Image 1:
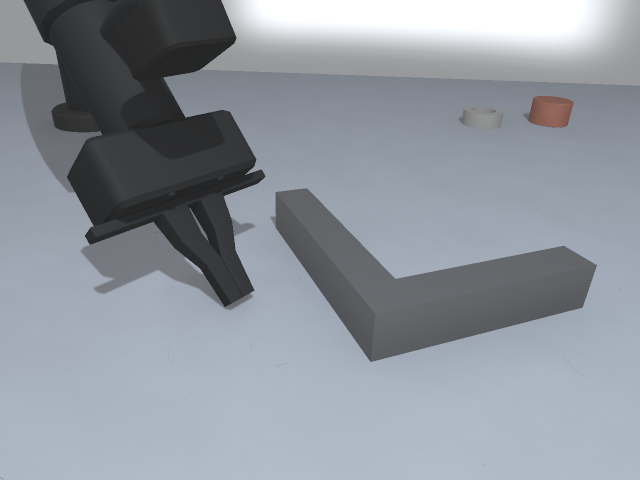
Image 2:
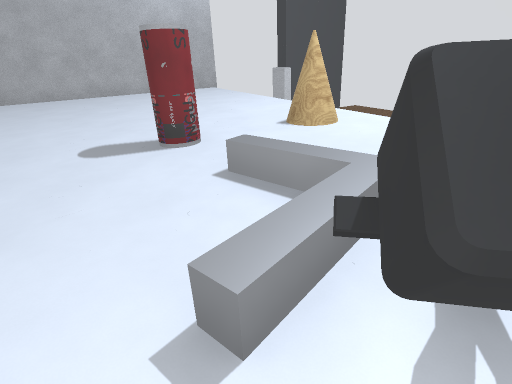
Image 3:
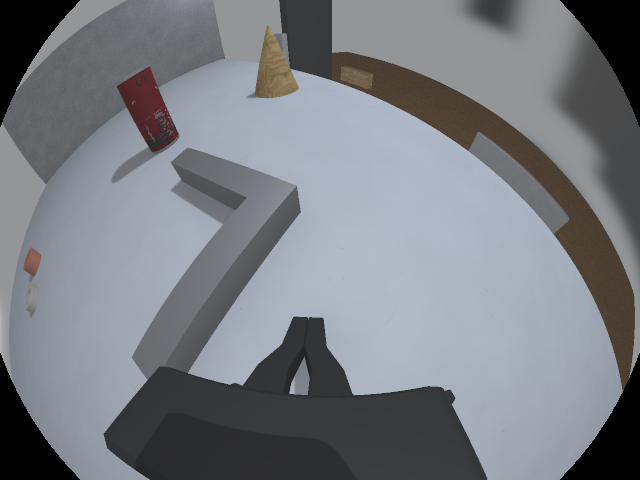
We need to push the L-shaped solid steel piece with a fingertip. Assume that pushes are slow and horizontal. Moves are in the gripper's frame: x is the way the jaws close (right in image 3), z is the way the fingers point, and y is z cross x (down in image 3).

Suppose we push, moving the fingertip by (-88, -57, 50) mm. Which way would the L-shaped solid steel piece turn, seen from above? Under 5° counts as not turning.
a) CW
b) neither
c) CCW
b
